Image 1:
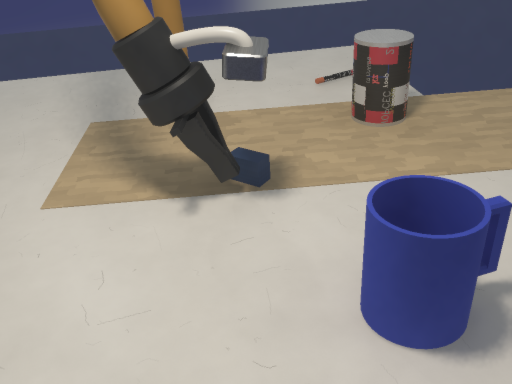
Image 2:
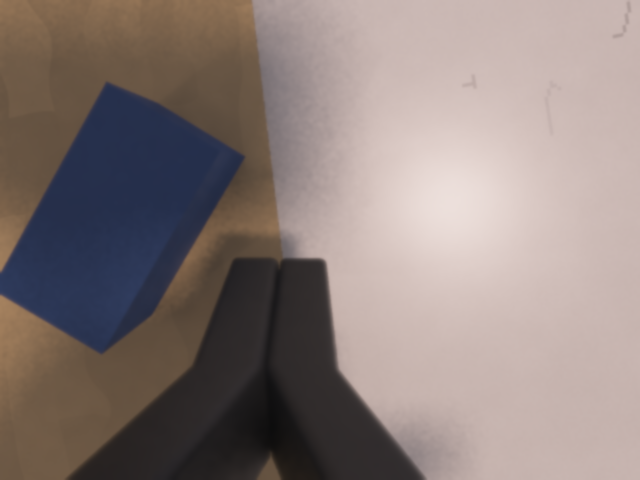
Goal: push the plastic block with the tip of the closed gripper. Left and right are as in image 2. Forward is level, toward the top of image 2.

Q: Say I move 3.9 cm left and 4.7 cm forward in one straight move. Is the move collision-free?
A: No.
